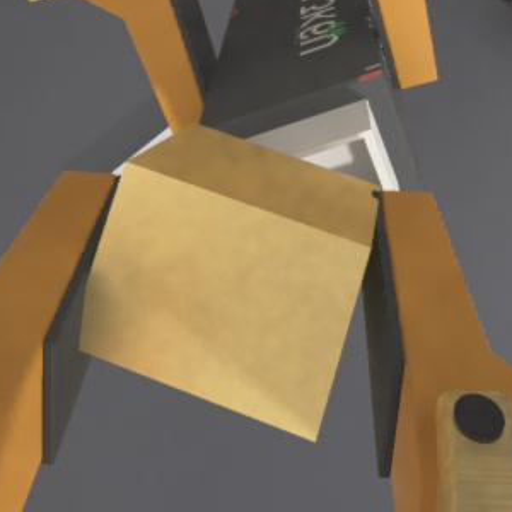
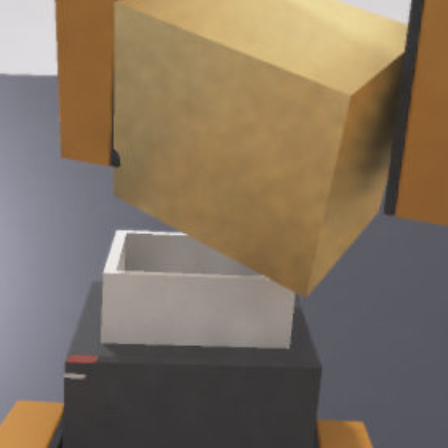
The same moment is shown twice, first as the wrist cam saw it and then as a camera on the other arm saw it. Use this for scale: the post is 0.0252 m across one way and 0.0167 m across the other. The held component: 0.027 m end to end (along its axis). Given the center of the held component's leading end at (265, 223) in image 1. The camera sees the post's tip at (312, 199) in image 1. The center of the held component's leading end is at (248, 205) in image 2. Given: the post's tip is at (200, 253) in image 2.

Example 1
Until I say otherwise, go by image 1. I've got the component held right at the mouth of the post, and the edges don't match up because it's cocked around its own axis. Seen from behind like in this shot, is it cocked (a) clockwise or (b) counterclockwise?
a
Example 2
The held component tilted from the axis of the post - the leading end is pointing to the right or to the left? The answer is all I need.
Right
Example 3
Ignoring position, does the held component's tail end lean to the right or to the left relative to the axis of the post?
Left
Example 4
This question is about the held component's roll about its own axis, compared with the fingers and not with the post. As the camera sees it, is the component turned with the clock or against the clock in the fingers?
with
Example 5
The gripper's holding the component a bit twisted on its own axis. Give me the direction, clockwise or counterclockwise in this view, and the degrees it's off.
Clockwise, 13°
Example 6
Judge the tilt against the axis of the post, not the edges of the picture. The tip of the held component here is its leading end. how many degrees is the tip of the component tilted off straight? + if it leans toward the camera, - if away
-20°
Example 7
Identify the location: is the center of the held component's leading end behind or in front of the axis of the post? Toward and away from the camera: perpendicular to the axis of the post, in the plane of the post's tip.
In front
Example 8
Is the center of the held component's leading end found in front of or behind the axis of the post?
In front
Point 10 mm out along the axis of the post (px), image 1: (312, 241)
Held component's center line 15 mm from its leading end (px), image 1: (242, 258)
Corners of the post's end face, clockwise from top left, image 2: (116, 230), (281, 238), (296, 280), (103, 272)
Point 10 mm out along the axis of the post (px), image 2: (205, 186)
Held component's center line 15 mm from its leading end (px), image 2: (262, 110)
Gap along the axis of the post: 8.8 mm
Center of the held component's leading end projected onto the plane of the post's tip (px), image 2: (243, 267)
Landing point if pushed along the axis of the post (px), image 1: (268, 187)
